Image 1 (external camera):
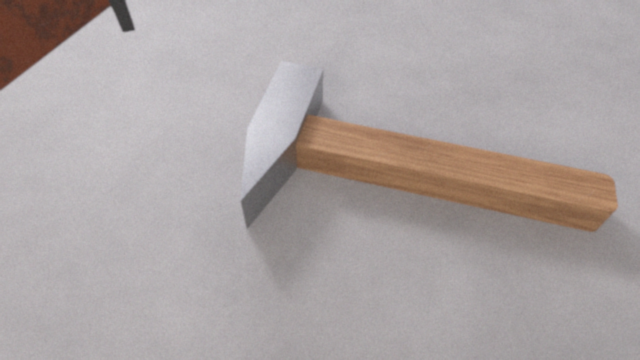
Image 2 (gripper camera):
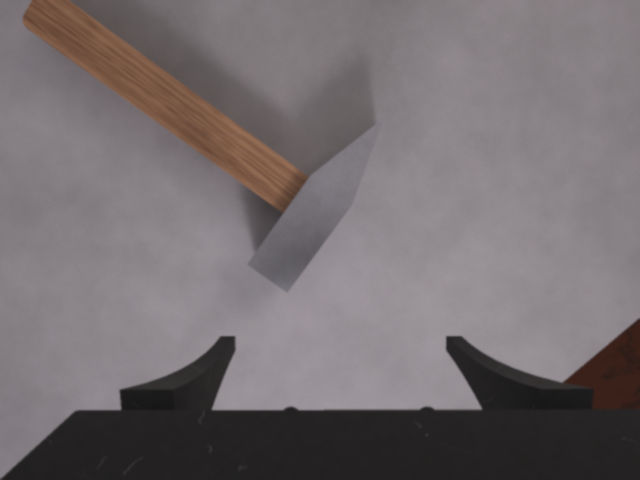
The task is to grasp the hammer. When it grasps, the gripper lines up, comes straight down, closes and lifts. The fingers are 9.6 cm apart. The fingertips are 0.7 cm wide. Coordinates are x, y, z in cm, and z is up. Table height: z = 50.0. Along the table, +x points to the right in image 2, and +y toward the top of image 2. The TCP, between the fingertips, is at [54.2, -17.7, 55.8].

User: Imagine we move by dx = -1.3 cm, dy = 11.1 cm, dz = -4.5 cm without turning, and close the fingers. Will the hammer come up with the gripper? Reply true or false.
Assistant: false

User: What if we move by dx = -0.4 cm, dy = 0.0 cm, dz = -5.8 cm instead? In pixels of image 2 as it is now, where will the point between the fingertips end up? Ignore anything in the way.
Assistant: [329, 303]

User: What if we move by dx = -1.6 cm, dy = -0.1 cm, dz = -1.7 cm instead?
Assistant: [307, 330]
